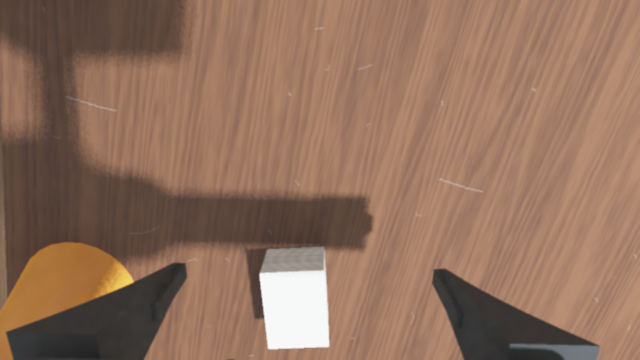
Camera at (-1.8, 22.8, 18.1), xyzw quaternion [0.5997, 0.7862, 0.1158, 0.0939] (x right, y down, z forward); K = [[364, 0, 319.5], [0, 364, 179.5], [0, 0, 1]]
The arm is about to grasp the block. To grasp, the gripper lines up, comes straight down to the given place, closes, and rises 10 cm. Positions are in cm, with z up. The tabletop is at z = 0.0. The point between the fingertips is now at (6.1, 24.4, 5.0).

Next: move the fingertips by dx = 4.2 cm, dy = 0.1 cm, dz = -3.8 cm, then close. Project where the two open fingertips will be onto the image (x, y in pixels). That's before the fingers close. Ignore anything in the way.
(202, 298) and (387, 303)

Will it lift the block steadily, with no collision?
Yes

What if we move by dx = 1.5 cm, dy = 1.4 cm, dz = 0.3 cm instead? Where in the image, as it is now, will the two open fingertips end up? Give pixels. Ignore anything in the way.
(212, 313) and (453, 319)

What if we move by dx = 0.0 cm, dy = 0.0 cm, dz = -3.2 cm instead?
(210, 235) and (414, 240)

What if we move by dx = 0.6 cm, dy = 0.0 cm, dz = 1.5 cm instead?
(170, 305) and (437, 311)

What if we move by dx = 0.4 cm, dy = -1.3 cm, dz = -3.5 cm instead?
(185, 233) and (385, 238)
